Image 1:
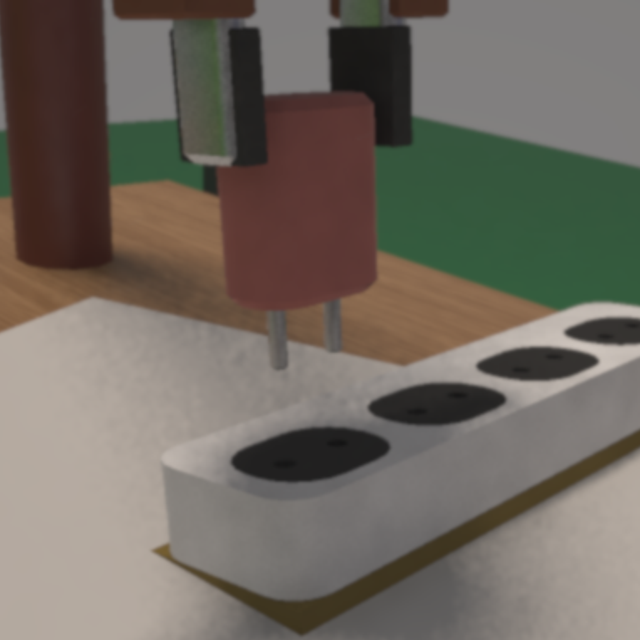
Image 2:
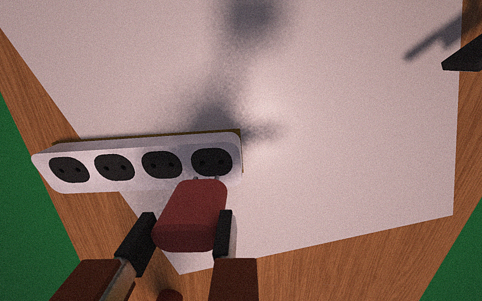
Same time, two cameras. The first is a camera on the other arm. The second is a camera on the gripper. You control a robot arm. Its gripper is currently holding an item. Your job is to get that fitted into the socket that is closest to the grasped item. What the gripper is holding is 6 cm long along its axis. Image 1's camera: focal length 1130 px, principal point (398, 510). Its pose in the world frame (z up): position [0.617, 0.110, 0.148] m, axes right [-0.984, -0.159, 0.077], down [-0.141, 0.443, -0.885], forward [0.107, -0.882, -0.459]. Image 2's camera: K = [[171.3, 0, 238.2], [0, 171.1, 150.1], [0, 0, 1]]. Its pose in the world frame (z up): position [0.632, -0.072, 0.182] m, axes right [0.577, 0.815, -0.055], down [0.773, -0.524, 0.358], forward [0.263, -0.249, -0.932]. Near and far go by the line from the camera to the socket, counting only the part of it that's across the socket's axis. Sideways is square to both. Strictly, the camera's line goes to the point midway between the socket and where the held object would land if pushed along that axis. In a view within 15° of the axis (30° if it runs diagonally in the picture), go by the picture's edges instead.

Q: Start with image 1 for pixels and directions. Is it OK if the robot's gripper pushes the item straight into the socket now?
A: Yes. It's lined up and straight, so guide it straight in.
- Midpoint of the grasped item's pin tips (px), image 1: (307, 359)
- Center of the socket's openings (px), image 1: (311, 452)
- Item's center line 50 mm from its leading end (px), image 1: (296, 143)
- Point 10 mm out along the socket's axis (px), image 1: (309, 414)
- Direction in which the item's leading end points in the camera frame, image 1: [0.01, 0.92, 0.39]
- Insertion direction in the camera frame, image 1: [0.02, 0.92, 0.39]
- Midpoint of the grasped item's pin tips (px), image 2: (206, 177)
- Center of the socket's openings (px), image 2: (211, 162)
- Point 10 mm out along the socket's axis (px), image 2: (209, 168)
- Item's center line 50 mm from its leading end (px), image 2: (189, 226)
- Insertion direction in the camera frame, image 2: [0.04, -0.47, 0.88]
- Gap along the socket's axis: 24.0 mm
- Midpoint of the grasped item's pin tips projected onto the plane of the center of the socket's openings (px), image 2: (211, 162)
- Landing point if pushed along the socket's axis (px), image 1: (311, 452)
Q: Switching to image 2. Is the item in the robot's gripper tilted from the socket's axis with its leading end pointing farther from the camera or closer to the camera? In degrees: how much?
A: 0°
